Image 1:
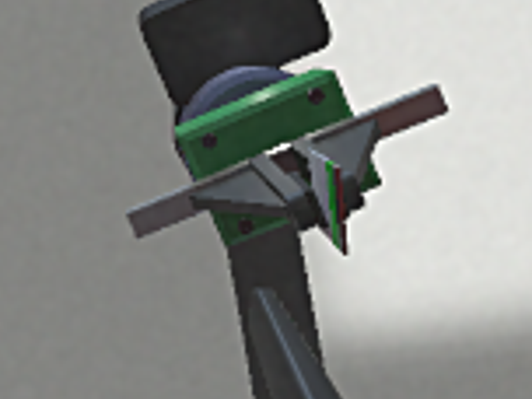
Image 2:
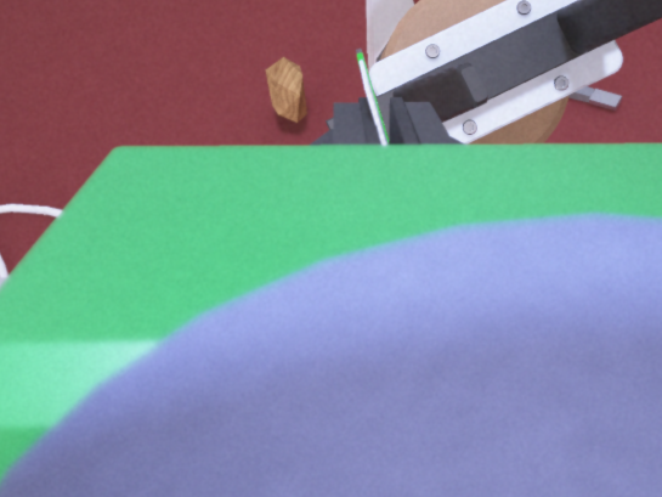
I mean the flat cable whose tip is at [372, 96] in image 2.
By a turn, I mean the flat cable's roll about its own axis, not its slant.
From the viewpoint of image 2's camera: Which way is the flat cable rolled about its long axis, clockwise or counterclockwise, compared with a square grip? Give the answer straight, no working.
counterclockwise

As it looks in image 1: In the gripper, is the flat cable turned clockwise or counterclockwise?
clockwise
